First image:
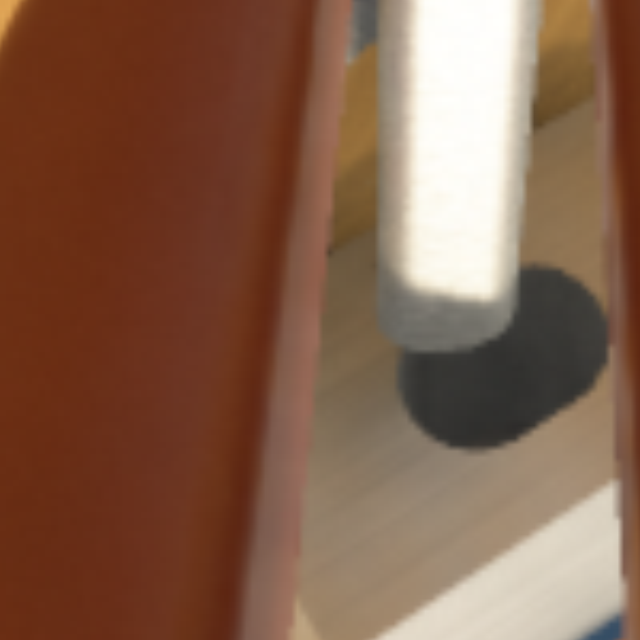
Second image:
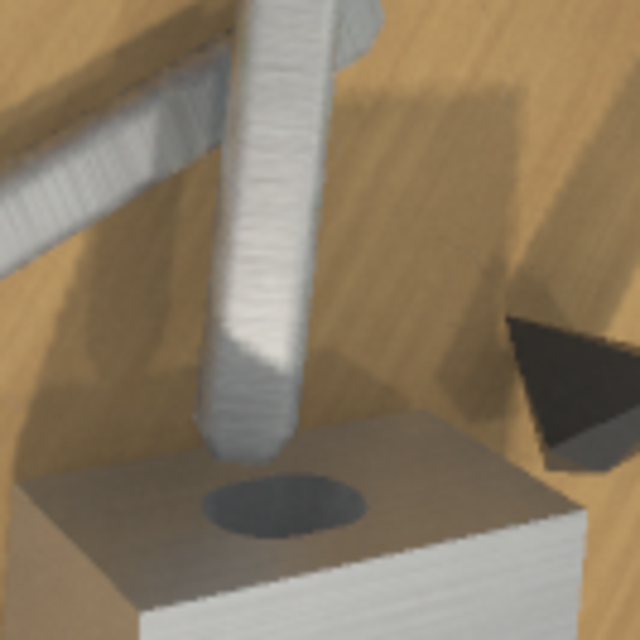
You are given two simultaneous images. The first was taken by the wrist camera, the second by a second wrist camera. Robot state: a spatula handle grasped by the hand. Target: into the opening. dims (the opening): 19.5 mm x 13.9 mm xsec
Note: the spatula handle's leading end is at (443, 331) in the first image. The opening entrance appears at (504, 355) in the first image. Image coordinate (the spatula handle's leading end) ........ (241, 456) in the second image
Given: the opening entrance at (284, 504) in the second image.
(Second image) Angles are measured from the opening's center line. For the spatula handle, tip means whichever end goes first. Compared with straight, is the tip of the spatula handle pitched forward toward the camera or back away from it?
The tip is pitched forward toward the camera.
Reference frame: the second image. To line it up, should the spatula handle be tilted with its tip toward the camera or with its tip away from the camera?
Tilt it 1.5° with its tip away from the camera.
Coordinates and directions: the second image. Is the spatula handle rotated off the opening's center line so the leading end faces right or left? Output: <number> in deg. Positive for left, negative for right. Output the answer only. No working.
1.6
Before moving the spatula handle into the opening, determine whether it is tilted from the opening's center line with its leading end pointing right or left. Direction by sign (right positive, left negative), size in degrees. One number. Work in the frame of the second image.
-1.6
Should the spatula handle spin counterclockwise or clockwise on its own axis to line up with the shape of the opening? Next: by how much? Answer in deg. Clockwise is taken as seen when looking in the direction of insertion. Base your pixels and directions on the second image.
counterclockwise, 27.0 degrees
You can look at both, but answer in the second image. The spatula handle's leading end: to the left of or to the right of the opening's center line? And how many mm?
left, 5.2 mm
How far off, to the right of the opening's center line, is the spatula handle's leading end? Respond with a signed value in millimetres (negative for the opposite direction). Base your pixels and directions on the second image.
-5.2
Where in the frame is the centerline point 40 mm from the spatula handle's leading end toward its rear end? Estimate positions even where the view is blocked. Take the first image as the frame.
(455, 86)
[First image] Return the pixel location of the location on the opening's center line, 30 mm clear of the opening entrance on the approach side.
(508, 193)
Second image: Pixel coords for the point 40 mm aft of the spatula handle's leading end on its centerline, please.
(279, 104)
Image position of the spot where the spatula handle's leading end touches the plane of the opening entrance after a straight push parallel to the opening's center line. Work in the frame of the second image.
(238, 501)
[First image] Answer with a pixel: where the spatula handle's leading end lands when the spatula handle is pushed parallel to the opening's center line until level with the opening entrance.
(444, 356)
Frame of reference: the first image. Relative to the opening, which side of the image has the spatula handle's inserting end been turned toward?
Left
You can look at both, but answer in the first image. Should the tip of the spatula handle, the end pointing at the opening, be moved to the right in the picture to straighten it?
Yes
